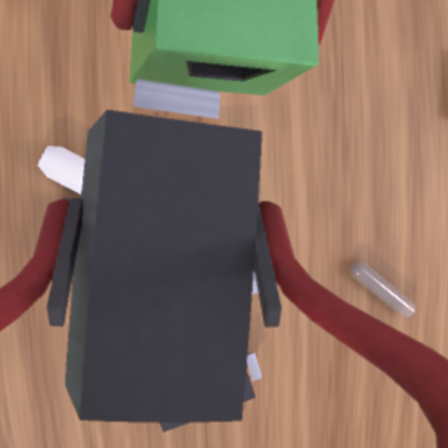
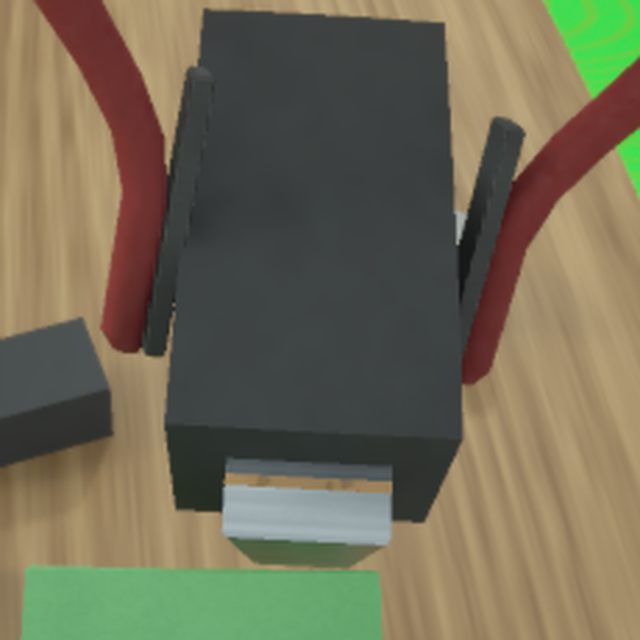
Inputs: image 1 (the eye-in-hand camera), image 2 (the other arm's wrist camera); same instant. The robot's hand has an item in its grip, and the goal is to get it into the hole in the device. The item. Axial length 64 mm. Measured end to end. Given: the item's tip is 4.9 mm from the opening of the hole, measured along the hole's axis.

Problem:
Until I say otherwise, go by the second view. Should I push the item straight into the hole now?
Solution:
Not yet. Tilt the item's tail end 3° to the left, pivoting on its tip. Move the item 11.2 mm to the left. Then push it straight in.

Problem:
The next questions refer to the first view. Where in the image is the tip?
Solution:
(172, 90)

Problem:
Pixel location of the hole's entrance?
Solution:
(224, 72)

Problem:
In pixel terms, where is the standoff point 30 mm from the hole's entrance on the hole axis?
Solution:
(222, 215)

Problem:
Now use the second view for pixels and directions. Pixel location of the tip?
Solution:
(303, 554)

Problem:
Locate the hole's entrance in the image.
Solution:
(197, 598)

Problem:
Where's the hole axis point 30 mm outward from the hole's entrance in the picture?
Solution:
(201, 341)

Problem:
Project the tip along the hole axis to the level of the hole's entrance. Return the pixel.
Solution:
(304, 598)

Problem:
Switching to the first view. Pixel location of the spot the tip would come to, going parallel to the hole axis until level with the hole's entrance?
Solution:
(173, 67)
